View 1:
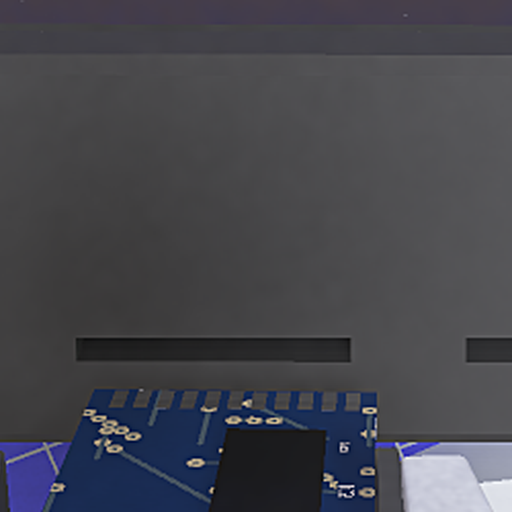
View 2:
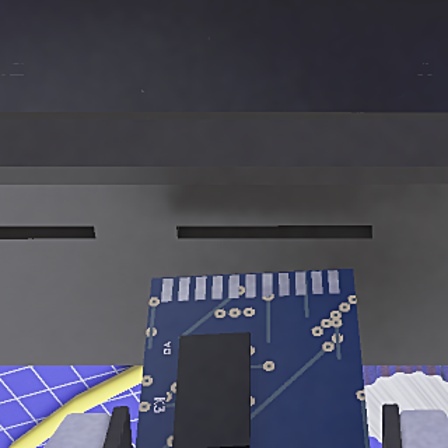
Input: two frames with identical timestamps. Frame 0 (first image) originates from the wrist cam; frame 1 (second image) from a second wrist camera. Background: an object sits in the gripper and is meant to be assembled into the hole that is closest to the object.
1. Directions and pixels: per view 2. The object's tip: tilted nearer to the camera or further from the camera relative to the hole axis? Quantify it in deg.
nearer, 1 degree
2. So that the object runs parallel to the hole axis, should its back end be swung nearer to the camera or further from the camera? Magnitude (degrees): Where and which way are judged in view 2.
nearer, 1 degree
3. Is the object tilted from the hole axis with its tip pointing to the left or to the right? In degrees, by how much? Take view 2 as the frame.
left, 3 degrees
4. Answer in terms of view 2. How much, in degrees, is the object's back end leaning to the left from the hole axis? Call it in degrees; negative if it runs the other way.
-3
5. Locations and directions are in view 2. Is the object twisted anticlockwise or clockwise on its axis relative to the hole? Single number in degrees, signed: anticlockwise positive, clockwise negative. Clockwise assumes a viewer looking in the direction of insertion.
1
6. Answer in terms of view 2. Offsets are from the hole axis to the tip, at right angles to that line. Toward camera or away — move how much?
0.6 mm away from the camera.
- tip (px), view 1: [235, 398]
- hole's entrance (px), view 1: [213, 349]
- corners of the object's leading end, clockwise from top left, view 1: [94, 388], [376, 391], [376, 409], [95, 405]
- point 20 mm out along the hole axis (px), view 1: [200, 452]
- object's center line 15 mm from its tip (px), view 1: [217, 478]
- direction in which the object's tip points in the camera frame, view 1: [0.05, -0.11, 0.99]
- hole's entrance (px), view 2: [274, 232]
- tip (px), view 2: [253, 276]
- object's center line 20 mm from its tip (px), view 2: [252, 416]
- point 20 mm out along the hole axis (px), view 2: [268, 355]
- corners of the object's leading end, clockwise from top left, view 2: [151, 276], [352, 267], [352, 276], [153, 285]
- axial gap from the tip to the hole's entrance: 0.0085 m
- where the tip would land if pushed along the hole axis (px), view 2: [256, 227]
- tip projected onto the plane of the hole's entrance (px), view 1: [238, 358]
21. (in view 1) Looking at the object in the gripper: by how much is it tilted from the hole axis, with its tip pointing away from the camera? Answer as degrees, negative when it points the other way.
1
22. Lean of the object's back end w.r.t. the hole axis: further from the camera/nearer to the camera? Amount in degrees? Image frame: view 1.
nearer, 1 degree
